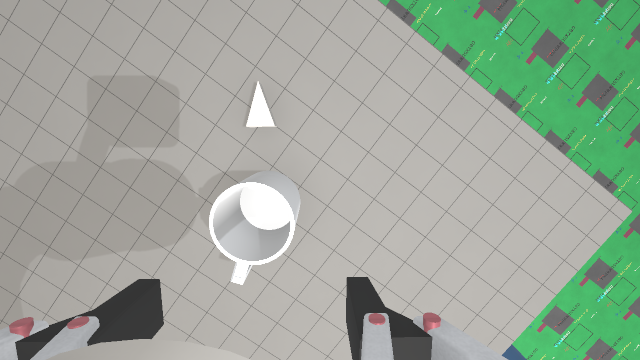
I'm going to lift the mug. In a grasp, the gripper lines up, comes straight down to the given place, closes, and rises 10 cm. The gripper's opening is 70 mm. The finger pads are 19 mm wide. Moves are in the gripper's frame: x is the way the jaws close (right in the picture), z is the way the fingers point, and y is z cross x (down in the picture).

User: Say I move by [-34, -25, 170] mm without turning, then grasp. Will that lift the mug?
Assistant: No

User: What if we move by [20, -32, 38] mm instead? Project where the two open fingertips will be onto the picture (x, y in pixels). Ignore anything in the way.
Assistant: [238, 198] and [378, 197]

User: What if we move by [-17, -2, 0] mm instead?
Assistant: [114, 298] and [300, 296]

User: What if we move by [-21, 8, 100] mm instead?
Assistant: [208, 234] and [303, 234]
